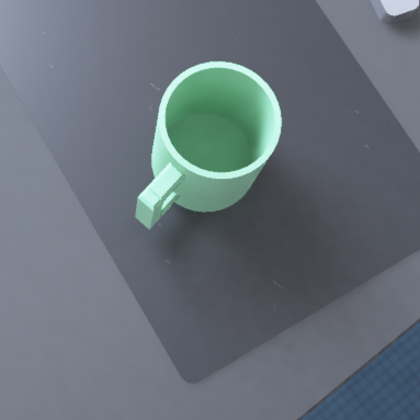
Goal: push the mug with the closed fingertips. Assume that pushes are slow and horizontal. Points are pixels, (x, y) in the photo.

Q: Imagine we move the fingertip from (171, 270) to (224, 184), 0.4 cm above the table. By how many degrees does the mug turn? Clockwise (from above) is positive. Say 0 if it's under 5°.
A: -36
